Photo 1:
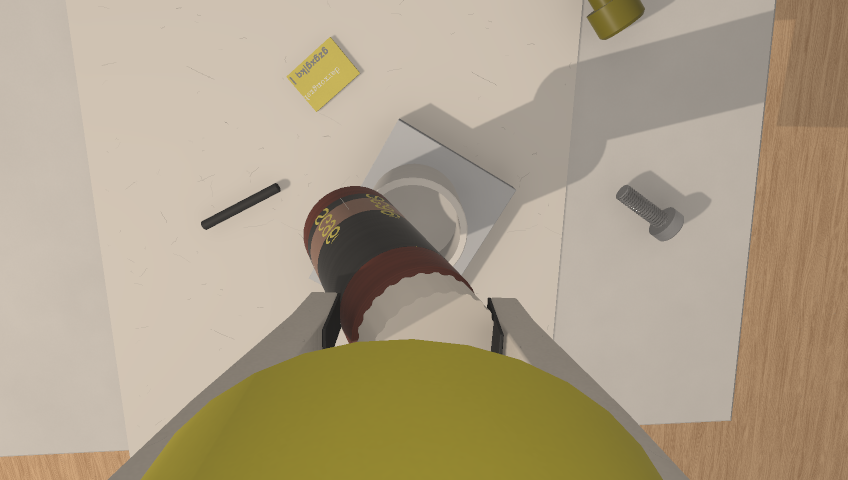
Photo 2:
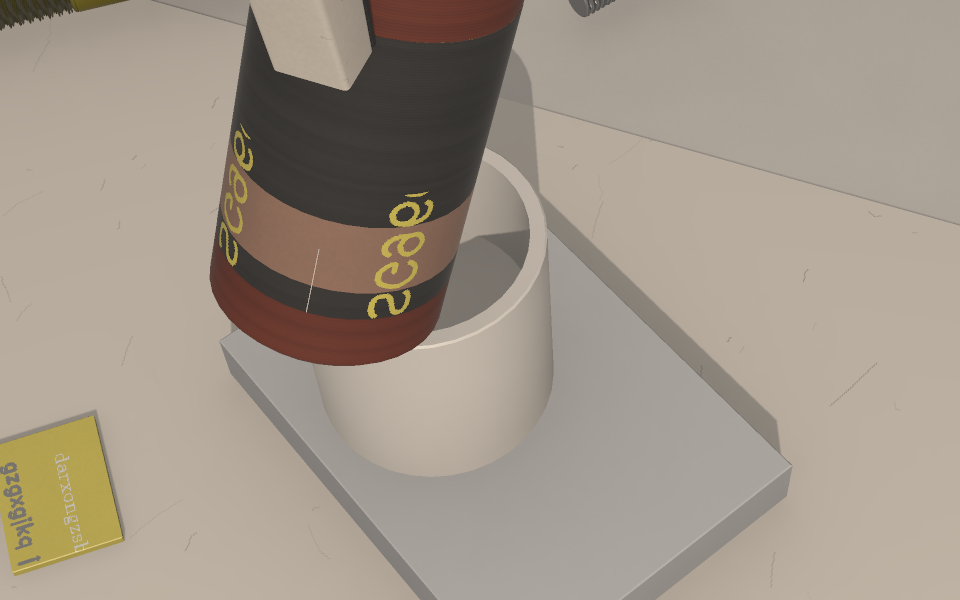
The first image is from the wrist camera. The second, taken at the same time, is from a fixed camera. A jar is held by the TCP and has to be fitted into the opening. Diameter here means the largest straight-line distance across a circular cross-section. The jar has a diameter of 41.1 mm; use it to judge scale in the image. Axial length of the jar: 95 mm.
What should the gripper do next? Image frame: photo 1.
Tilt the jar's tail end 21° left and 8° up in the image, pivoting on its leading end. Shift the jar 26.5 mm right and 4.8 mm down in the image. Then slide it straight in.
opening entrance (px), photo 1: [412, 232]
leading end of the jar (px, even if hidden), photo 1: [350, 230]
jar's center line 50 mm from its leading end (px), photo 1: [386, 282]
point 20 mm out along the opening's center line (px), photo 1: [412, 243]
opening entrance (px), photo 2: [415, 235]
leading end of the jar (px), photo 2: [325, 293]
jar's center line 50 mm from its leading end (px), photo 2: [374, 55]
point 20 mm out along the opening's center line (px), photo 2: [405, 172]
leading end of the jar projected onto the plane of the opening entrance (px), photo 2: [336, 340]
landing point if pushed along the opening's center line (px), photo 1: [354, 222]

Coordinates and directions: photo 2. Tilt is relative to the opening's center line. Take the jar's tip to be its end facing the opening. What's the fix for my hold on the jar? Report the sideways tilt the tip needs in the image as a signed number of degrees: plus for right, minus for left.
19°

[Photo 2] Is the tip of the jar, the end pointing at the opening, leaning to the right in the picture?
No

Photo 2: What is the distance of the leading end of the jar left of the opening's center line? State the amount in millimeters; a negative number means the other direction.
18.2

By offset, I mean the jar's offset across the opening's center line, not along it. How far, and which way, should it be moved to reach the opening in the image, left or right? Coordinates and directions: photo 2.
18.2 mm right
